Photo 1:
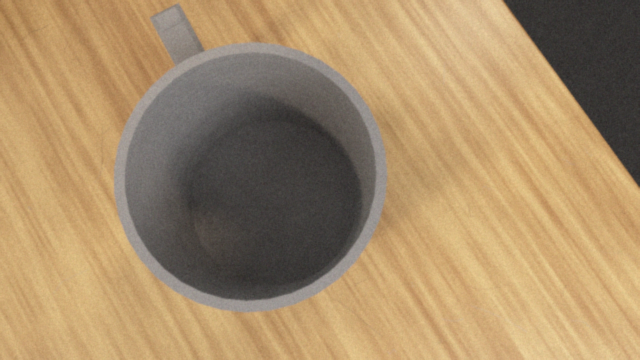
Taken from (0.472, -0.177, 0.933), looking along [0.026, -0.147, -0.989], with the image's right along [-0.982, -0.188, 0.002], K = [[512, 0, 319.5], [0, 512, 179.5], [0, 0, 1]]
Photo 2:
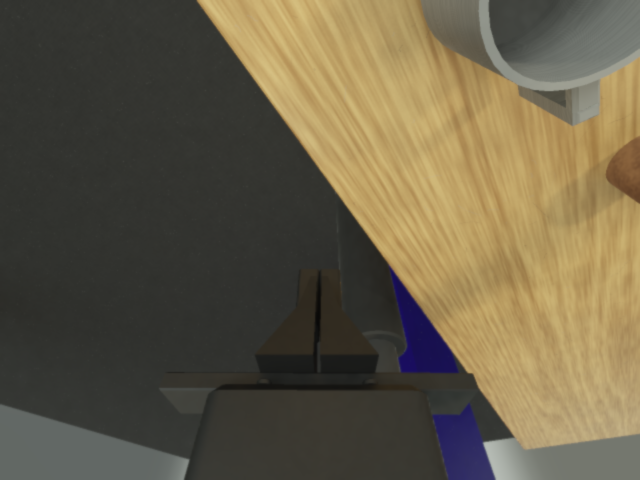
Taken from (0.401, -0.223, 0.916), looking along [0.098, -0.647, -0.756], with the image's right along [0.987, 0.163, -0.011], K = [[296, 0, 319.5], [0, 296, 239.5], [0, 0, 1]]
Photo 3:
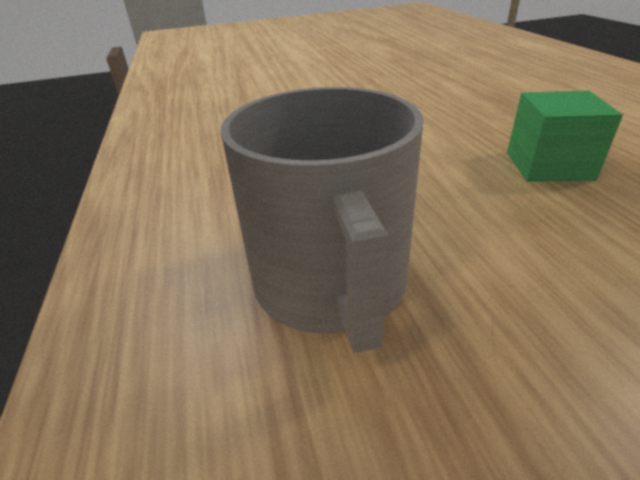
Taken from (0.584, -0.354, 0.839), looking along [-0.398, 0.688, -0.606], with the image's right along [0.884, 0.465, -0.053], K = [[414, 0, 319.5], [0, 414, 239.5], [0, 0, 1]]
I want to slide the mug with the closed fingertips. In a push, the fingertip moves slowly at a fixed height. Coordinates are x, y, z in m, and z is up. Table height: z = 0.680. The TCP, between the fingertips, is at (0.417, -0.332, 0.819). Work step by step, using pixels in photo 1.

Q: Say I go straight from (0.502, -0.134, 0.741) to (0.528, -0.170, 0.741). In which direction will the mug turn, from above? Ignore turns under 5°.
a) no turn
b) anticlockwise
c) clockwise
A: Center of mass: (260, 180)
Path: (216, 359) to (167, 247)
Looking along the push, its line passes 0.041 m left of the center of mass.
Pushing on the left turns it clockwise.
Answer: c
